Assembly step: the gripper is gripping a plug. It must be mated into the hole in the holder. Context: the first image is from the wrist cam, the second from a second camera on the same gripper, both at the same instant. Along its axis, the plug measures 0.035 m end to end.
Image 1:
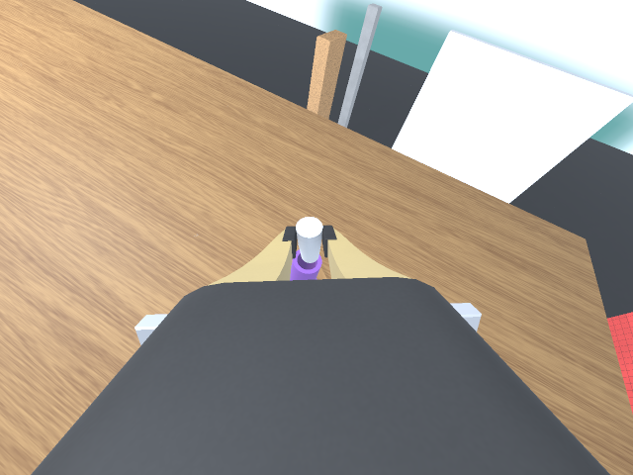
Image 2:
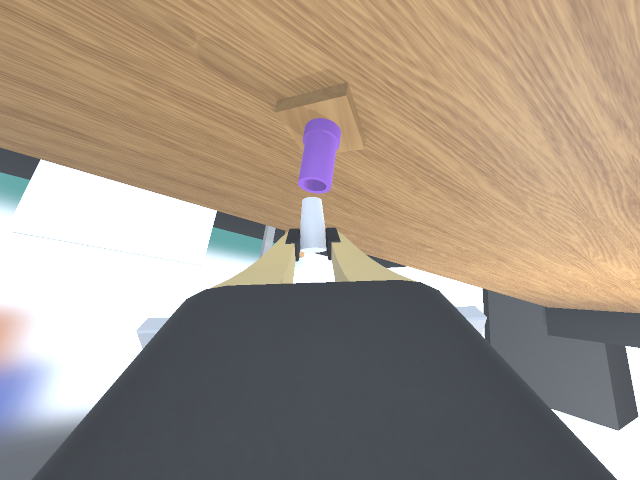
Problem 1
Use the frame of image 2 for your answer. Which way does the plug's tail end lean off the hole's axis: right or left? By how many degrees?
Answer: 10 degrees right
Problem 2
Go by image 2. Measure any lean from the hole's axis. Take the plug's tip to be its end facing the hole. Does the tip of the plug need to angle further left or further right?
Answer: Further right
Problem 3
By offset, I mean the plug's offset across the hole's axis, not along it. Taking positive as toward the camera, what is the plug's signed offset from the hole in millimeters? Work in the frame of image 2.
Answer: +3.1 mm
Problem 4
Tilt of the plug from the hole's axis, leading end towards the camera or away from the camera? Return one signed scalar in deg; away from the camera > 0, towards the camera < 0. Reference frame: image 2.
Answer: 0
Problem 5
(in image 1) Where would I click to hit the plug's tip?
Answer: (310, 255)
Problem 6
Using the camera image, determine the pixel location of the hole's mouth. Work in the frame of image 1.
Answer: (307, 260)
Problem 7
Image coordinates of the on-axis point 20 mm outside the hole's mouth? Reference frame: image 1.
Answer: (311, 247)
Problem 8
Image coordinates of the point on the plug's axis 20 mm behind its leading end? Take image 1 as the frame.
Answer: (309, 240)
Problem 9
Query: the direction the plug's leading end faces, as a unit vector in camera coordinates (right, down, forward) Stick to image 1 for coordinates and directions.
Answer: [-0.01, 0.59, 0.81]
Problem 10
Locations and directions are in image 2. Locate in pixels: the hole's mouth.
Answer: (314, 185)
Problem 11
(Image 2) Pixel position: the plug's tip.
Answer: (311, 200)
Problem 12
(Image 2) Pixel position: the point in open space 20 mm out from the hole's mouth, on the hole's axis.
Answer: (310, 211)
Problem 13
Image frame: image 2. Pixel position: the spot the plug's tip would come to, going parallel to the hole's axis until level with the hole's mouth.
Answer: (314, 183)
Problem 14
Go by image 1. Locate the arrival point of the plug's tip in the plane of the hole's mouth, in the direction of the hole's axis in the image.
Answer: (307, 263)
